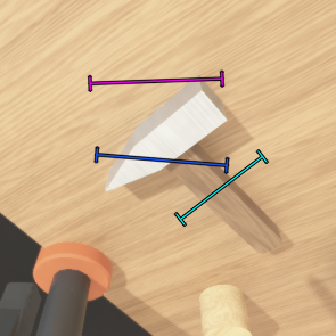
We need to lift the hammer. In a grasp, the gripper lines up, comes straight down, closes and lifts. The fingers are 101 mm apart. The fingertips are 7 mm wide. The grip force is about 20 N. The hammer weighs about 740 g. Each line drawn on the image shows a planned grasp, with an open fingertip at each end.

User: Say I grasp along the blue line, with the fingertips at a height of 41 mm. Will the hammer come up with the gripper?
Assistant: No
